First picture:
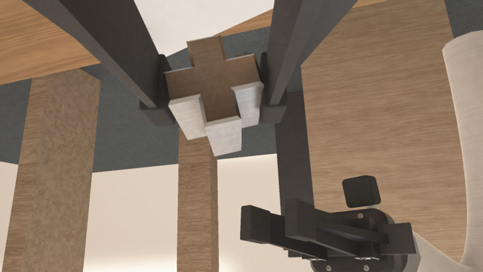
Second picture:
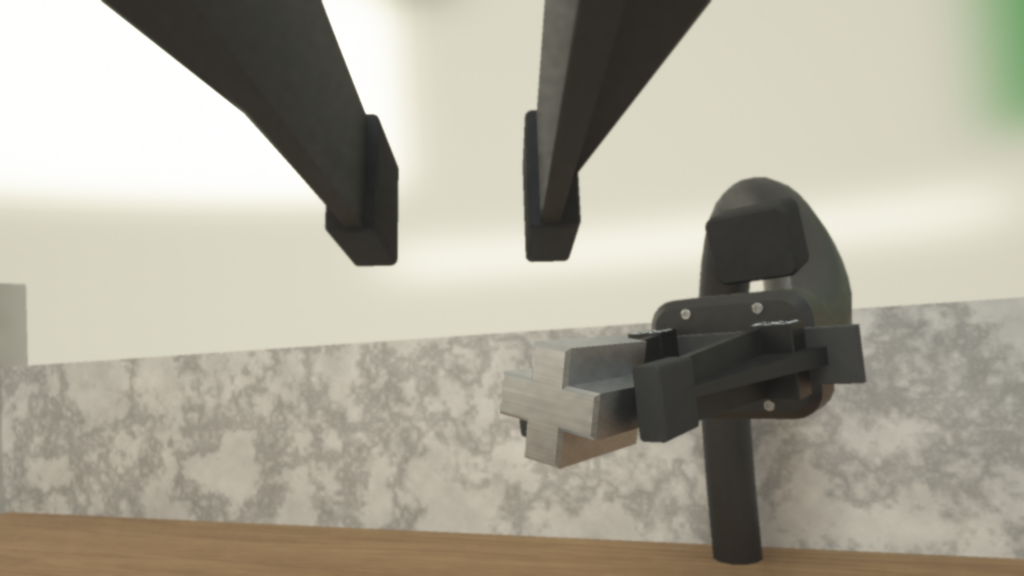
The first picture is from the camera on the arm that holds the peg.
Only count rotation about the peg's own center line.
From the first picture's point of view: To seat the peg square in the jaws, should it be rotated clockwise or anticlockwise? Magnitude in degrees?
12° clockwise
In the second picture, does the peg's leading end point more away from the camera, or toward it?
toward
